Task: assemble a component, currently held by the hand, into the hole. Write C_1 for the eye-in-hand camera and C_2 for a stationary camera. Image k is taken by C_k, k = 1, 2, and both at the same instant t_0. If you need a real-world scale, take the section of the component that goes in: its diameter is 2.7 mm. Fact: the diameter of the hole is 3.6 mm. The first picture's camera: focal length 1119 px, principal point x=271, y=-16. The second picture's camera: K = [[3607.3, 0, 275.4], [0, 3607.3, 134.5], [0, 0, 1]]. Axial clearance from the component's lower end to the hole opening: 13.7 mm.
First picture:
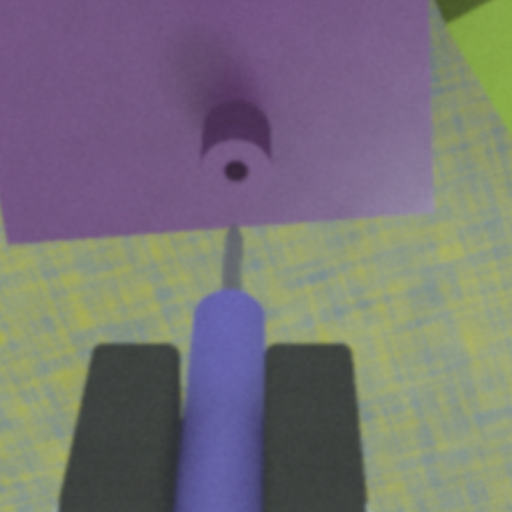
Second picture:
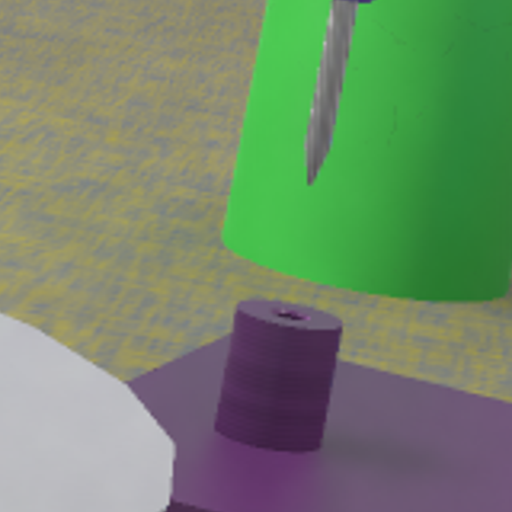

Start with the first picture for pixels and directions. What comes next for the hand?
It's lined up and straight, so push it straight in.
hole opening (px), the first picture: x=235, y=172
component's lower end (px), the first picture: x=234, y=223
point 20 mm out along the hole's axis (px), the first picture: x=234, y=246
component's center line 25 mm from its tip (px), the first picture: x=228, y=336
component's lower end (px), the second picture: x=310, y=185
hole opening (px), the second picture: x=289, y=314
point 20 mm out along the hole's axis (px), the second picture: x=324, y=126
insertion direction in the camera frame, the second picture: [-0.18, 0.97, 0.16]
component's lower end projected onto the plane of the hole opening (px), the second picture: x=286, y=313
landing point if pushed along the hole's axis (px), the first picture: x=235, y=174
